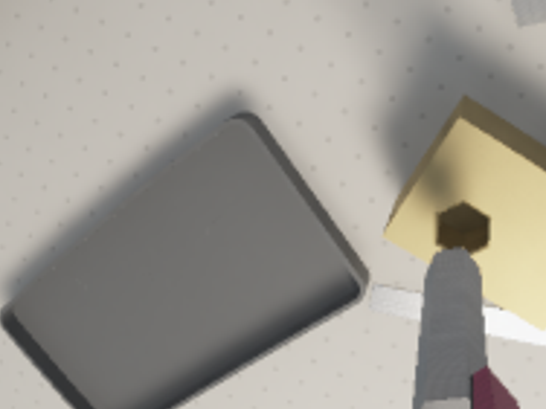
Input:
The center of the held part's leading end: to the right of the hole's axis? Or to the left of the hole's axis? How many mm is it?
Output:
1.7 mm left
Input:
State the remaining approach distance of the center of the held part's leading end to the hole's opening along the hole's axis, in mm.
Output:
Hard to tell at this size: about 20 to 50 mm. A closer look would settle it.
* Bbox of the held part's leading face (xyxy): [426, 247, 479, 294]
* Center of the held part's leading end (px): (452, 271)
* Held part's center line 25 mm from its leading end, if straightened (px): (449, 302)
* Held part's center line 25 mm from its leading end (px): (452, 301)
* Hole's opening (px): (462, 230)
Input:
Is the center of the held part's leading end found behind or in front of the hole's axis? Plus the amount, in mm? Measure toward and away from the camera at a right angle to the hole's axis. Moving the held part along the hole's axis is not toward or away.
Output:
5.9 mm behind
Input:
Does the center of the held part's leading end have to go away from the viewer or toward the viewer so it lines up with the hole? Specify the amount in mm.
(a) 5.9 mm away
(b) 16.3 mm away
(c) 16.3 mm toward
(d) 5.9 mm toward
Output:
d
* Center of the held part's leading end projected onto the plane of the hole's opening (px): (456, 243)
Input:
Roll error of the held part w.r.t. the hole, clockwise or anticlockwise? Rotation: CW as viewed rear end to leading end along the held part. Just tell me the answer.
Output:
Clockwise
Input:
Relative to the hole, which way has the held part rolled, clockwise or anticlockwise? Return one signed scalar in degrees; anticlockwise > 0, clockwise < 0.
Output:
-20
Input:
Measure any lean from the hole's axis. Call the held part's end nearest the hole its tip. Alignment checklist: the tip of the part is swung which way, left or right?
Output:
left
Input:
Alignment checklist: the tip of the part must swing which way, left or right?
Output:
right
